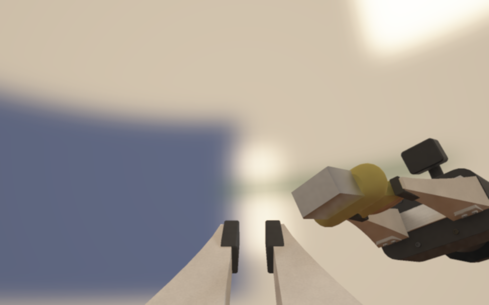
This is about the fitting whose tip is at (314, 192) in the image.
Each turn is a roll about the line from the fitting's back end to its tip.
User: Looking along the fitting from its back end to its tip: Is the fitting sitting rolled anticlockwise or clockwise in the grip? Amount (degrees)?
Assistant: 7° clockwise
